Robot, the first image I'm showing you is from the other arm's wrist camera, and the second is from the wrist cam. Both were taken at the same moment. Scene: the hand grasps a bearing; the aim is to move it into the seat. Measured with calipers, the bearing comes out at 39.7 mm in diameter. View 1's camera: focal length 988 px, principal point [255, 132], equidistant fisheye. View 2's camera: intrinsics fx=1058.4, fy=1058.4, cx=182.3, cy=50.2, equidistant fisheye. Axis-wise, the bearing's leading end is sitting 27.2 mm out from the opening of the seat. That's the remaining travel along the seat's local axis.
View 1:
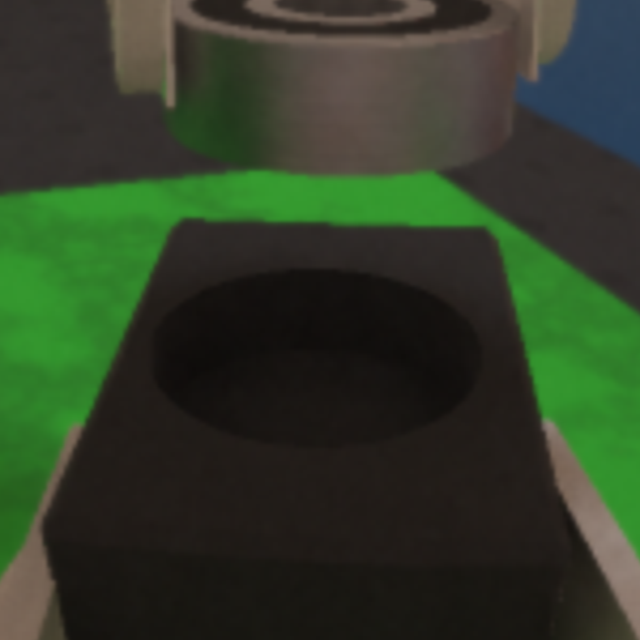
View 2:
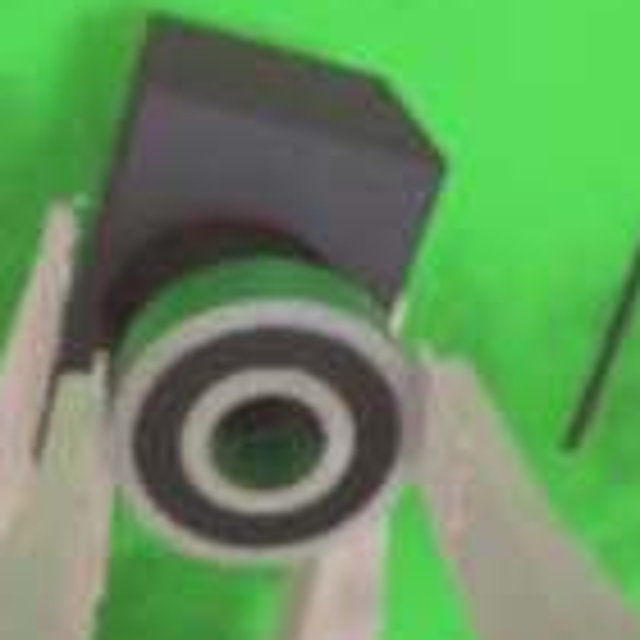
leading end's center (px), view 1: [338, 116]
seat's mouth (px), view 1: [315, 345]
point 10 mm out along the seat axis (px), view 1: [317, 272]
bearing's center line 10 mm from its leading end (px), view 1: [340, 30]
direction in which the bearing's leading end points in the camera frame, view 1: [0.00, 0.95, 0.31]
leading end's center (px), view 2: [259, 393]
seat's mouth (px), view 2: [225, 332]
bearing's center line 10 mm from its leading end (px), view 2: [265, 431]
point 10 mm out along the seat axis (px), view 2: [227, 363]
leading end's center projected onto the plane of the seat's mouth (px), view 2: [248, 304]
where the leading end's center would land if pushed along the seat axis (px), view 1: [334, 321]

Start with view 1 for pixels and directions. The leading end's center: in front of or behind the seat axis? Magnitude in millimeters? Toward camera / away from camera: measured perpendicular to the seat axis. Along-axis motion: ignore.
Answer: behind, 5.7 mm

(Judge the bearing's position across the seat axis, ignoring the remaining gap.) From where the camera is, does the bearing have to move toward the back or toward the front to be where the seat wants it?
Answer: front

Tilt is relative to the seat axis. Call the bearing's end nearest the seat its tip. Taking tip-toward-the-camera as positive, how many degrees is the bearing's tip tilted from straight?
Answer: 2 degrees

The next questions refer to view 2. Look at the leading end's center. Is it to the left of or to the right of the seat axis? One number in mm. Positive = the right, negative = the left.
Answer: 4.0

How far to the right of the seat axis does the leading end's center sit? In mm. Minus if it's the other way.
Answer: 4.0
